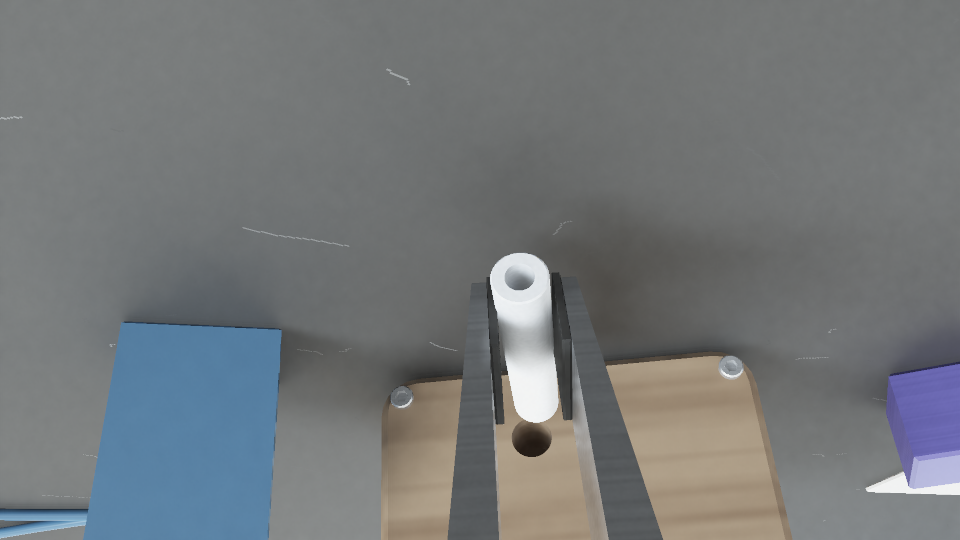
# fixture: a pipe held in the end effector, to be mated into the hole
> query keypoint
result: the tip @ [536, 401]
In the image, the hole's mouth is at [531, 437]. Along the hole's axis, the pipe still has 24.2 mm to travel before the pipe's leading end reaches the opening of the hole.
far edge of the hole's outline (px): [528, 418]
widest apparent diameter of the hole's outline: 40 px
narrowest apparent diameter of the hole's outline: 39 px
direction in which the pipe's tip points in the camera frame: [0.10, 0.50, 0.86]
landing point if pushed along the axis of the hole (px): [541, 439]
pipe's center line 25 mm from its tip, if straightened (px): [528, 351]
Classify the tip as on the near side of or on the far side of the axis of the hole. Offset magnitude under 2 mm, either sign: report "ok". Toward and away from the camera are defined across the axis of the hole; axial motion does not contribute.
ok
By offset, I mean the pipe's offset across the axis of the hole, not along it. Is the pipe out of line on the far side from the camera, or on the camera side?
On the camera side, 1 mm.
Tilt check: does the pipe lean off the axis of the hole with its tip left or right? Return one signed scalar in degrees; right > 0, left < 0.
0
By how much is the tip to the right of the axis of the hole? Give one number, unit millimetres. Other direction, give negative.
2
